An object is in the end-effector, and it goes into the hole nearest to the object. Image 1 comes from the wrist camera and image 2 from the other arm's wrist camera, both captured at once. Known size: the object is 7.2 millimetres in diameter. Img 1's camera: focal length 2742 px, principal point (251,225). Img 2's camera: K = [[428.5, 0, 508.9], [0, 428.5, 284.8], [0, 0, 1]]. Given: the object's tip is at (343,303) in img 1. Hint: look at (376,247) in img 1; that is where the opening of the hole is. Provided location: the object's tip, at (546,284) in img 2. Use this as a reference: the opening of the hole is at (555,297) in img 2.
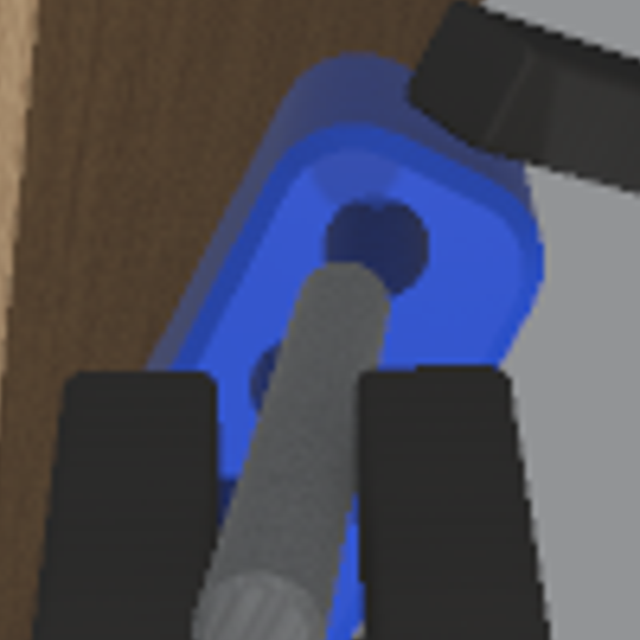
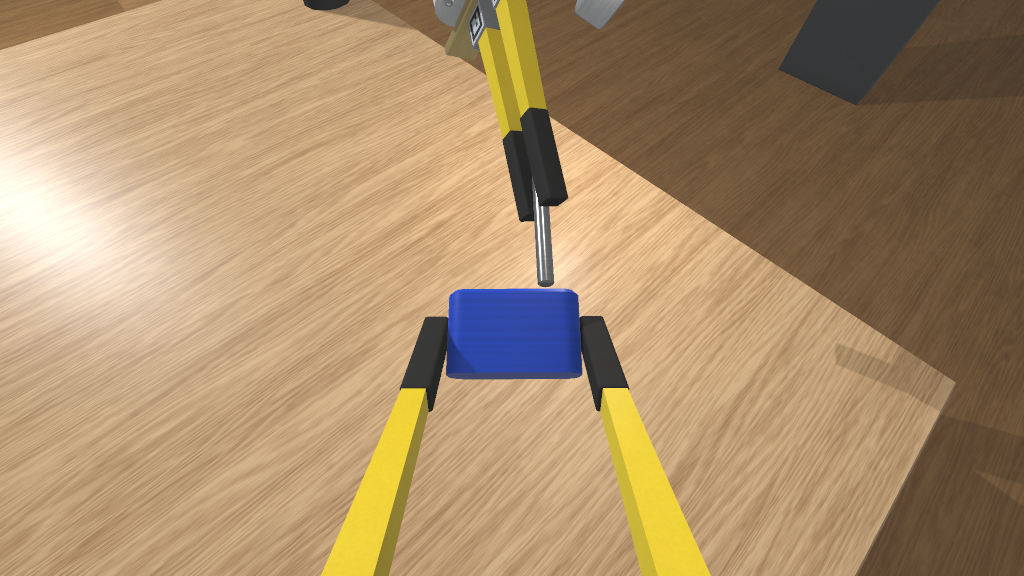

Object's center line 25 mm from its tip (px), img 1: (319,400)
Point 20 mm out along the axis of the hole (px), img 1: (375,315)
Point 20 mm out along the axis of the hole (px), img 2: (554,253)
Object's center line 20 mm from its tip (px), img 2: (543,243)
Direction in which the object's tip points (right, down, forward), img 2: [0.03, 0.93, -0.36]
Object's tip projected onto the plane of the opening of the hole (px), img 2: (546,297)
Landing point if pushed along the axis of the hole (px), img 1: (344,284)
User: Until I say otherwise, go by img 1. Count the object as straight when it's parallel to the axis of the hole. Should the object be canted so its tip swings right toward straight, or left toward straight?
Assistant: Left
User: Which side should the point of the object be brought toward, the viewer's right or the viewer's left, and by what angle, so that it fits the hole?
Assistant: The viewer's left, 3°
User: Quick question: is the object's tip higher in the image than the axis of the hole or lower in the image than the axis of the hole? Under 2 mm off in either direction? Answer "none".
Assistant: Lower
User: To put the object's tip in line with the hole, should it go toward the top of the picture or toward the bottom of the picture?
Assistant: Up
